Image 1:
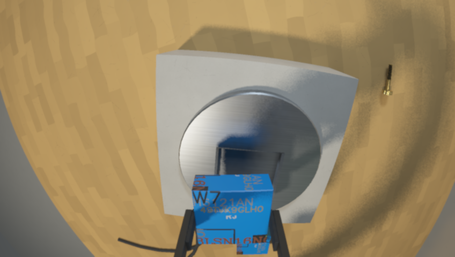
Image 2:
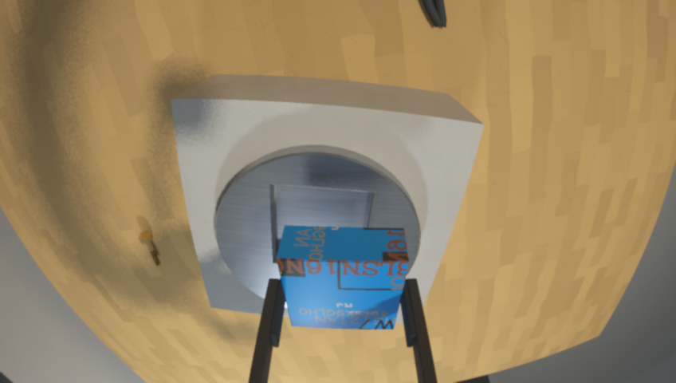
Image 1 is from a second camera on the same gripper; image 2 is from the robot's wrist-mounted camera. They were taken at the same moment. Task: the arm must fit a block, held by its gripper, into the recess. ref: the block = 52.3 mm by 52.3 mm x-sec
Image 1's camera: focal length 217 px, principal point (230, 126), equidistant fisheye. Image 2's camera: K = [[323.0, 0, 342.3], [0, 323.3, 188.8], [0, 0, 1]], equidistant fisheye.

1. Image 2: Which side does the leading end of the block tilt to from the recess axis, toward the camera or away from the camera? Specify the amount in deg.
Toward, 5°
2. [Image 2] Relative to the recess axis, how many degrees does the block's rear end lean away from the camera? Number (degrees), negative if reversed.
+5
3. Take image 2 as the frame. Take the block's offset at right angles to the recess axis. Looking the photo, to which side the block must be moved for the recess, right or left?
Left
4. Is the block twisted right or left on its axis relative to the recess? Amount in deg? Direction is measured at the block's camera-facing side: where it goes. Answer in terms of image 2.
Left, 5°
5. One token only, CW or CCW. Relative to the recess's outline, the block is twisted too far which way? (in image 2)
CCW
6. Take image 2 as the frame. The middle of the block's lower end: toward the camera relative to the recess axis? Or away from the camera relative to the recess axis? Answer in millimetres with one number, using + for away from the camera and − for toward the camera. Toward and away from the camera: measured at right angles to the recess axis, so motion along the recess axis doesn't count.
-2
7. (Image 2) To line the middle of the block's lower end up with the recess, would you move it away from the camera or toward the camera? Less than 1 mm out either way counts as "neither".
Away
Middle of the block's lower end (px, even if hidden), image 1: (231, 202)
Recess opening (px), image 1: (246, 178)
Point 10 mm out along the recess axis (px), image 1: (247, 185)
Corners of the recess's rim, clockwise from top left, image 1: (218, 149), (282, 154), (270, 201), (214, 197)
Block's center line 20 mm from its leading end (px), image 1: (232, 220)
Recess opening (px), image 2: (321, 231)
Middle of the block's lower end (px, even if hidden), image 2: (343, 265)
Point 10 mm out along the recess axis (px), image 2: (320, 242)
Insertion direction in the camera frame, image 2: [0.00, -0.51, 0.86]
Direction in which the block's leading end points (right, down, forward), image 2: [0.04, -0.57, 0.82]
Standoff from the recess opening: 30 mm
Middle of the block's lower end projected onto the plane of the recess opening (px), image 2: (343, 228)
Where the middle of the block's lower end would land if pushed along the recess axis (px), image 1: (232, 179)
